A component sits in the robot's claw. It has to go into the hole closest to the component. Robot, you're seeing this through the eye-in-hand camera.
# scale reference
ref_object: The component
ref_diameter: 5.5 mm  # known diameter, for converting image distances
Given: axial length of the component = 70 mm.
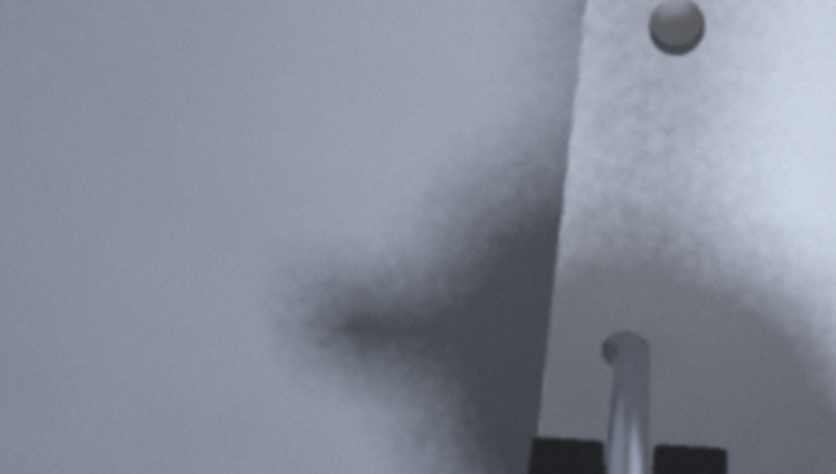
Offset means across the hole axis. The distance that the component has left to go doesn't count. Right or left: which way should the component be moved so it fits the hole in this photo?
left
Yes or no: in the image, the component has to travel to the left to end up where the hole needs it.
Yes
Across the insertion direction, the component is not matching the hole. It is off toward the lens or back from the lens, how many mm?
Toward the lens, 1.6 mm.
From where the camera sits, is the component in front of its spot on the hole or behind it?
in front
